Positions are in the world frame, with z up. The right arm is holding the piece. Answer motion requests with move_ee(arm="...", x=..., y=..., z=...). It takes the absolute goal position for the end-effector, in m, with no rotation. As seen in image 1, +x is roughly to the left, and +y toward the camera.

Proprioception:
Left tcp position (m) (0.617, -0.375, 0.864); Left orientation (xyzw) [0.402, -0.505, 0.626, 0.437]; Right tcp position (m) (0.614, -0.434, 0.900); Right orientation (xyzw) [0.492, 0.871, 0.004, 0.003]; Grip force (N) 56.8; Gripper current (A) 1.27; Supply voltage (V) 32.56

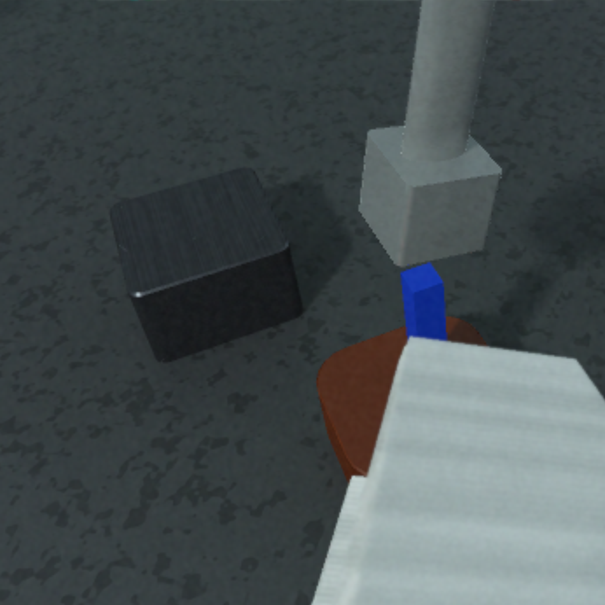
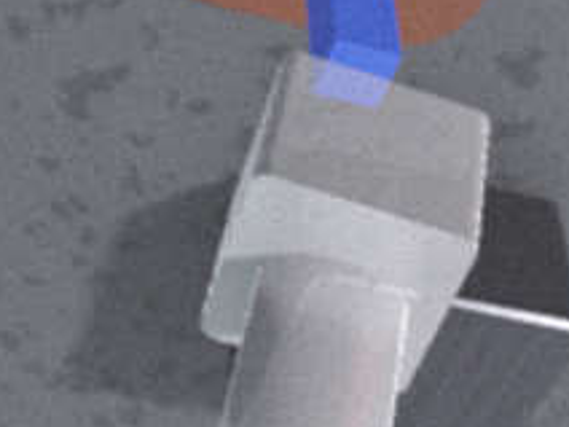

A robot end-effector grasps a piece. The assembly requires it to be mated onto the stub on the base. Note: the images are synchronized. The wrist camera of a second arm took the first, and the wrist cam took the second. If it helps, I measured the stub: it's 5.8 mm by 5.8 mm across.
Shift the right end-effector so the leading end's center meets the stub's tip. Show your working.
Now at (0.614, -0.434, 0.900)
Move by (0.000, 0.001, -0.011)
x: 0.614 + 0.000 = 0.614
y: -0.434 + 0.001 = -0.433
z: 0.900 - 0.011 = 0.889
Answer: move_ee(arm="right", x=0.614, y=-0.433, z=0.889)
